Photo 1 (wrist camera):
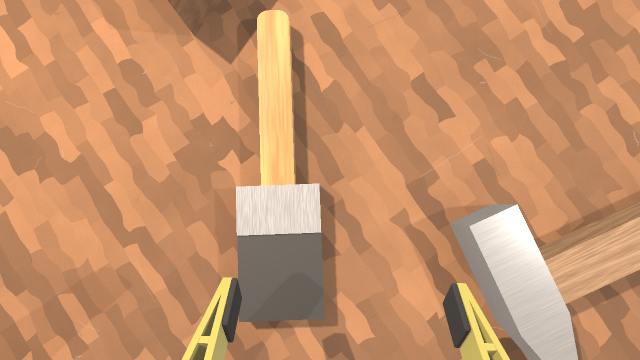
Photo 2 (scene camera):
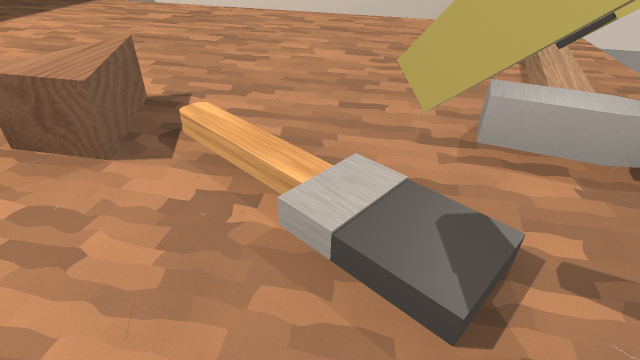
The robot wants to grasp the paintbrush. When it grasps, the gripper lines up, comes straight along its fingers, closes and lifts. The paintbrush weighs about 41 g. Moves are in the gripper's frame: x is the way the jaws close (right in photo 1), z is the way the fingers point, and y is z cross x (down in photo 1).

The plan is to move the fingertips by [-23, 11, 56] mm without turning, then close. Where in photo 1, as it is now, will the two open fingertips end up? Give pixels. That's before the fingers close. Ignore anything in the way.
[218, 203] and [369, 207]

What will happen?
It's held firmly, and lifts cleanly.
